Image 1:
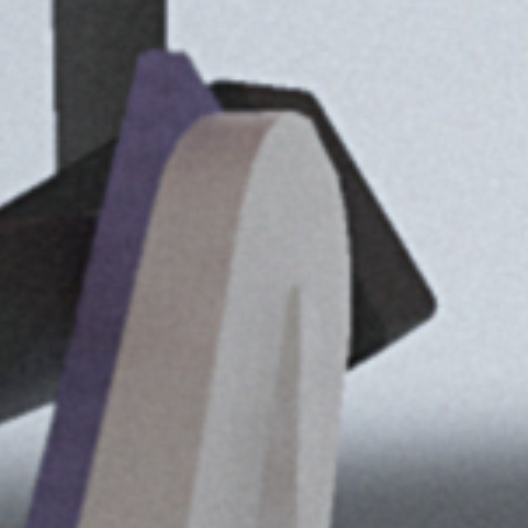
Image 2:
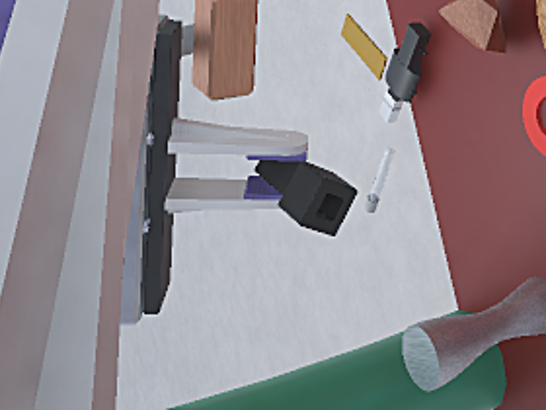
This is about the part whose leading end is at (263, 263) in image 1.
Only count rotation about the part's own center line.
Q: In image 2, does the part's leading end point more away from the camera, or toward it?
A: Toward
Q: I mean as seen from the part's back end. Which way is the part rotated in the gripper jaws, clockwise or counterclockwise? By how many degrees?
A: 30° counterclockwise
